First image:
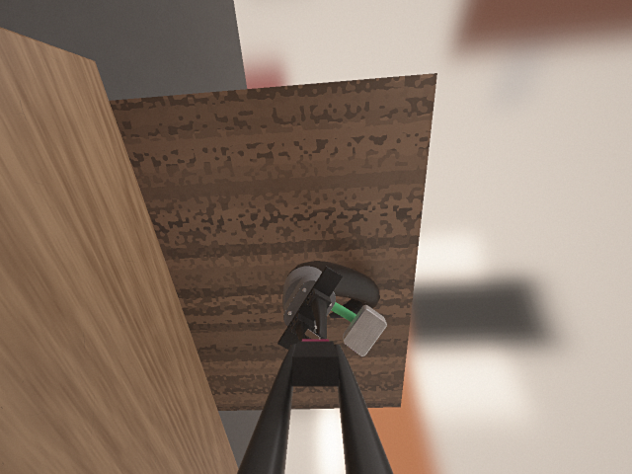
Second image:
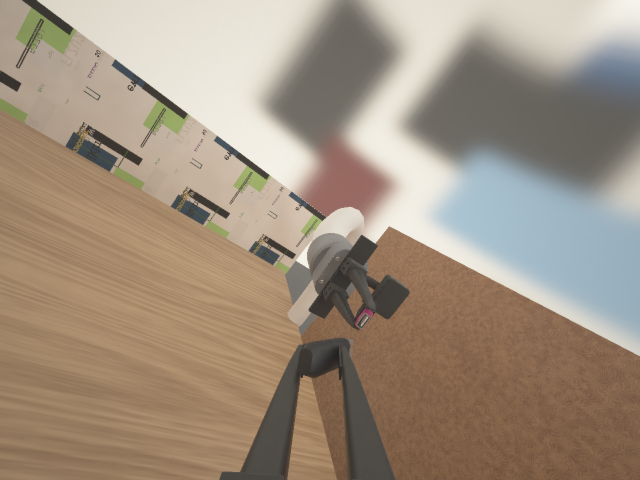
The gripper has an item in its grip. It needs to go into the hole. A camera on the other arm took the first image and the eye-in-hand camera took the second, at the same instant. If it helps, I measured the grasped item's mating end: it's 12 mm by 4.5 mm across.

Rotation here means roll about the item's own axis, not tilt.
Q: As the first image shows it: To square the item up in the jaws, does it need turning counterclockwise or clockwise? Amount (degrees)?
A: 7 degrees clockwise
